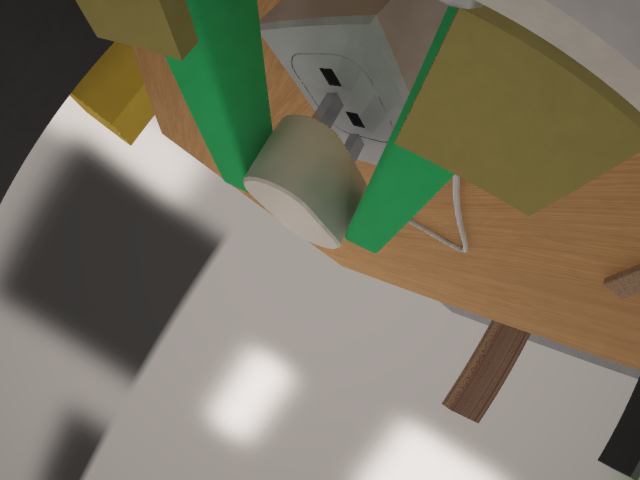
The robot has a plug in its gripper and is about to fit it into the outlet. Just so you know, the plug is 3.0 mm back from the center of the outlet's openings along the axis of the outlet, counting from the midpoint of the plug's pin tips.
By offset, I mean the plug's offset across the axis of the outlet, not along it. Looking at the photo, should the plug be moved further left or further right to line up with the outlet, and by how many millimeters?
Further left, 5.4 mm
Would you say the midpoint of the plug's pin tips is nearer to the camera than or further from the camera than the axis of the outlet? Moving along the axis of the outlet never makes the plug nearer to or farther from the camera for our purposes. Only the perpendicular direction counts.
Further
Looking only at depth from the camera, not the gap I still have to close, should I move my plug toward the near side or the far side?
Toward the near side.
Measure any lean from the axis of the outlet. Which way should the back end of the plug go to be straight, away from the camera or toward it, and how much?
Away from the camera, 7 degrees.
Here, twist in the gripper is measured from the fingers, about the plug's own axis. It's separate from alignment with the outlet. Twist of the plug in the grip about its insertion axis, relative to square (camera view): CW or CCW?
CCW
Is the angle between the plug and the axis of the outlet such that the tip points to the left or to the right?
Left
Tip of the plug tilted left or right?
Left
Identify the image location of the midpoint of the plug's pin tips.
x=347, y=118
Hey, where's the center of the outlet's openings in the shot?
x=343, y=99
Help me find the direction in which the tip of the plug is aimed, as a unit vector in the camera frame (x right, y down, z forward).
[0.43, -0.87, 0.24]
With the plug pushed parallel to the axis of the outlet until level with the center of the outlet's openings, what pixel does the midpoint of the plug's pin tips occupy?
x=352, y=113
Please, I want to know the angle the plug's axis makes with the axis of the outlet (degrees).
9
